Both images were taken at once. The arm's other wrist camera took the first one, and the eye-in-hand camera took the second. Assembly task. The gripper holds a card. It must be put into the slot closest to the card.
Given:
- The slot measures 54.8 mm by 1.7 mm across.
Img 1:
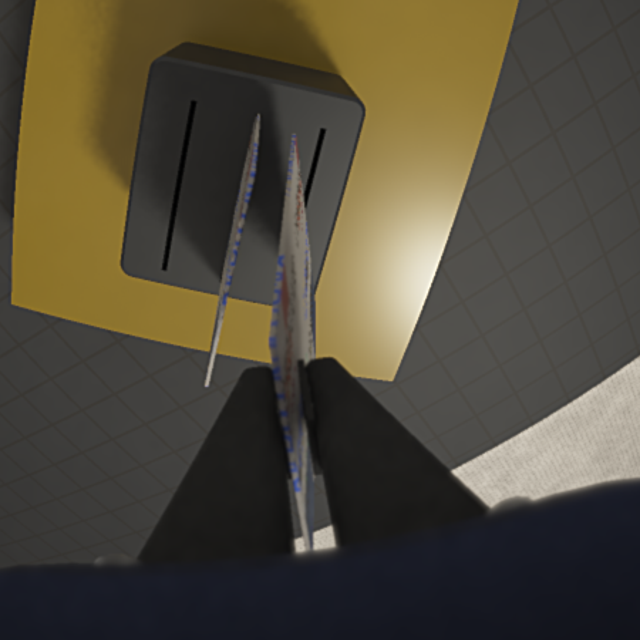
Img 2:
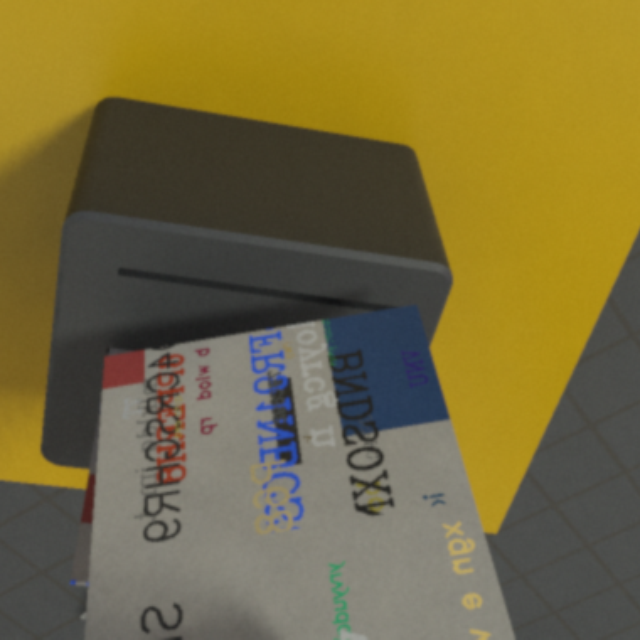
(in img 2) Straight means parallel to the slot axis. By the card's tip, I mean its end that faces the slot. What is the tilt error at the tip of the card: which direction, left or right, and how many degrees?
Left, 3°
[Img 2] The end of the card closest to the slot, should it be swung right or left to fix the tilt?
It should be swung right.
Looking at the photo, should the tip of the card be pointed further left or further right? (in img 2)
It should be pointed further right.
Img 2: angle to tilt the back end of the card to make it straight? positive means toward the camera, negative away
+4°
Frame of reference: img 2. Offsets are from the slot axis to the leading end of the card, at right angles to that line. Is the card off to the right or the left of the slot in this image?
The left
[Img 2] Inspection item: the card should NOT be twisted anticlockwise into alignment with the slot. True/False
True
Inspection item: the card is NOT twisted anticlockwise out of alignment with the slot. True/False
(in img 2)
False
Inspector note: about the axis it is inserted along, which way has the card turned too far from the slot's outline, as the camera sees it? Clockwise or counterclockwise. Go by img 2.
counterclockwise
